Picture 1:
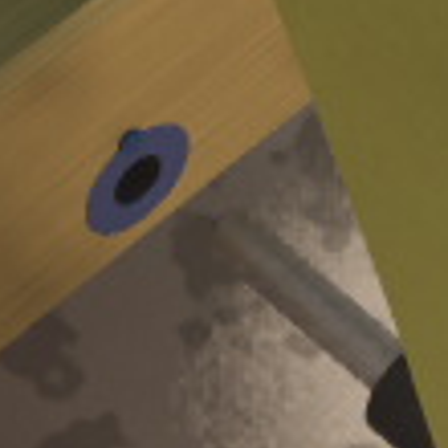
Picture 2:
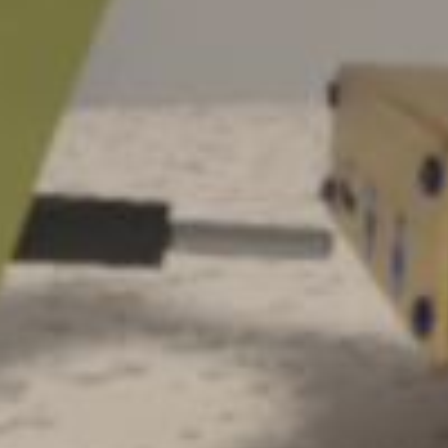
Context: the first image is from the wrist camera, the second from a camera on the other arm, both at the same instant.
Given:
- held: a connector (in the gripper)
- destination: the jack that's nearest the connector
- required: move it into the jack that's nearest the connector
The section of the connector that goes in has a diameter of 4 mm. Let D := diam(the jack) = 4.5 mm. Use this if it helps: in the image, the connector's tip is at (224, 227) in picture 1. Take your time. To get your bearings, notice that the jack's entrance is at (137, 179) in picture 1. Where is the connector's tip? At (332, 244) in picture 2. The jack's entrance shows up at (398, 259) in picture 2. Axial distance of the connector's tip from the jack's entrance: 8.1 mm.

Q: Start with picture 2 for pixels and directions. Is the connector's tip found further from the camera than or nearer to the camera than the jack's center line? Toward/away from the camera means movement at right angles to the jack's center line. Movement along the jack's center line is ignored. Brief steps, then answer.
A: Picture 2: tip at (332, 244), jack at (398, 259)
Picture 1: tip at (224, 227), jack at (137, 179)
Let g be the gap along the axis, d the offset away from picture 2's camera, and s the offset downward in picture 2
s ≈ -2.0 mm
In picture 2 it looks 7.7 mm out along the axis: 0.98 g + 0.19 d = 7.7
In picture 1 it looks -1.7 mm across the axis (down is positive): 0.99 d + 0.1 s = -1.7
Solving: g = 8.2 mm, d = -1.5 mm
Answer: Nearer
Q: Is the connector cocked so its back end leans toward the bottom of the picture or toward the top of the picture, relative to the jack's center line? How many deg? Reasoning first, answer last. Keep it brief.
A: Tip at (332, 244)
30 mm back along its center line: (44, 228)
If it were straight, that would be at (42, 253)
The difference has a component of 24.8 px toward the top of the picture
At about 9.23 px/mm, that's 24.8 / 9.23 = 2.7 mm
Its back end leans asin(2.7 / 30) = 5° that way, so its tip points toward the bottom of the picture
Answer: 5° up
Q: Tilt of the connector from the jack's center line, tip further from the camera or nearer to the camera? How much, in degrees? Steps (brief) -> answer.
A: If it were straight, the connector would be seen about 82° from end-on
It's seen about 81° from end-on
Its back end leans 82 - 81 = 1° nearer to the camera, so its tip points further from the camera
Answer: 1° further
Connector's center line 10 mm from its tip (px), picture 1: (324, 313)
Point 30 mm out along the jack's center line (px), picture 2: (125, 269)
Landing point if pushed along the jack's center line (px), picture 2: (400, 242)
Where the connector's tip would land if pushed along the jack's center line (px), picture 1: (144, 152)
